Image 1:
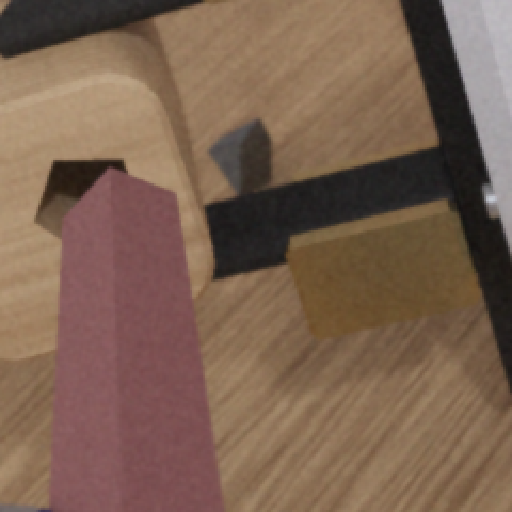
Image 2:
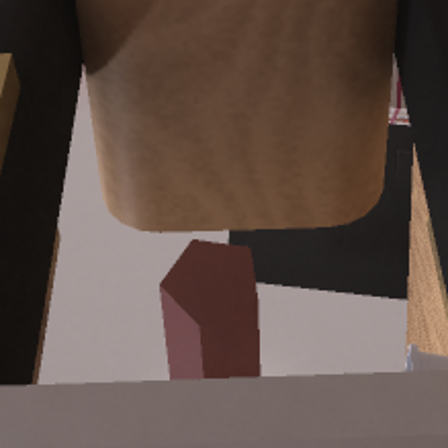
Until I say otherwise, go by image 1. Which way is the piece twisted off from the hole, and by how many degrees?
Clockwise, 23°
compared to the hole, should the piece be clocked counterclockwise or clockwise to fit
counterclockwise
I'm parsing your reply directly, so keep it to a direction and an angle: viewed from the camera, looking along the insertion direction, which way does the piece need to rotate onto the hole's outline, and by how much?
counterclockwise 23°
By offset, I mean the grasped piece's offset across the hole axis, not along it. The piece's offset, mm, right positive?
5 mm
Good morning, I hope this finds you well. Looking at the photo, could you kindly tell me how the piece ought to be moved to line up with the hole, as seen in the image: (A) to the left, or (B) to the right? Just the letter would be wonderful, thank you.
A
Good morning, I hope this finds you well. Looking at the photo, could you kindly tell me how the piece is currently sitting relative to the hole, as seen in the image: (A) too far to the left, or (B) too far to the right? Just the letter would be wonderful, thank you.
B
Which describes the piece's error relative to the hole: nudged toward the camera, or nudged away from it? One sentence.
It's nudged toward the camera.
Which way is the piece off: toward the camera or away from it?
Toward the camera, 5 mm.
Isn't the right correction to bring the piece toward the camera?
No
